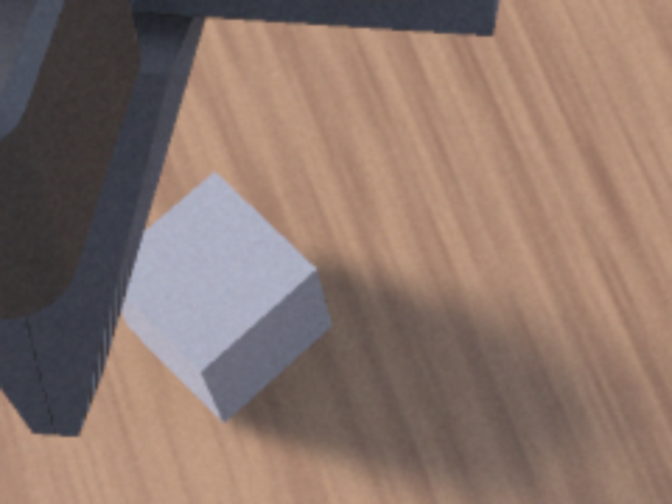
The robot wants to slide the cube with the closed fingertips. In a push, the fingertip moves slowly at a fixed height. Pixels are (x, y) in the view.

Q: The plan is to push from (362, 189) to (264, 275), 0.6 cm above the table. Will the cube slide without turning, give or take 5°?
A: Yes.
